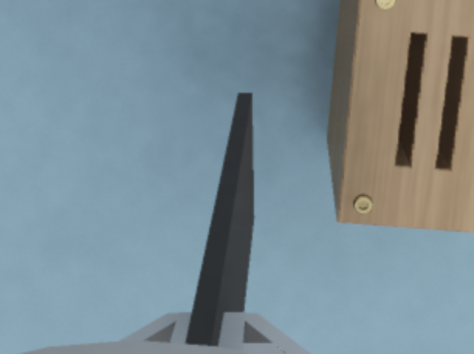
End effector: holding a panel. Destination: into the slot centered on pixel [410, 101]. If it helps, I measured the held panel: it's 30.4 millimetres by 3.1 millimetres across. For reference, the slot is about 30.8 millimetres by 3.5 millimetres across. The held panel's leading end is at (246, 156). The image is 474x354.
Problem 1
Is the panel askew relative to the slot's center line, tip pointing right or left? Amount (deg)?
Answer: right, 1.1 deg

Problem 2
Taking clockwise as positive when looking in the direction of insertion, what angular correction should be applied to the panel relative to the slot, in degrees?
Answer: 4.6°

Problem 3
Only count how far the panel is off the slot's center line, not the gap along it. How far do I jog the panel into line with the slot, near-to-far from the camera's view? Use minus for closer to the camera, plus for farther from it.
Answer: -6.7 mm

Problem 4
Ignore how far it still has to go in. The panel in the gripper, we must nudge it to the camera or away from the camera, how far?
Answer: To the camera, 6.7 mm.

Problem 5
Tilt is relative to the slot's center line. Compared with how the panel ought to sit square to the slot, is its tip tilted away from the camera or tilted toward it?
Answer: Toward it

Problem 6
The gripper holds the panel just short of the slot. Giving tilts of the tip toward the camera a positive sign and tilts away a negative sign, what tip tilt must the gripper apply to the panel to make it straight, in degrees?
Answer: -4.6°

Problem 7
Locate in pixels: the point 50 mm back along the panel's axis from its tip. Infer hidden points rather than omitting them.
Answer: (226, 288)

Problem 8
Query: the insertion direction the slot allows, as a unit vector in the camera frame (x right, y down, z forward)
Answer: [0.00, -0.23, 0.97]

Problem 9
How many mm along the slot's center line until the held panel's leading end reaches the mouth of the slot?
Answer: 3.5 mm

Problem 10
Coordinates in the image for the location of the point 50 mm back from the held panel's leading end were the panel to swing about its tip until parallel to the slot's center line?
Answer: (228, 265)

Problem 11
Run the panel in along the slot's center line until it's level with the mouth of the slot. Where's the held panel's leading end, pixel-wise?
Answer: (247, 151)
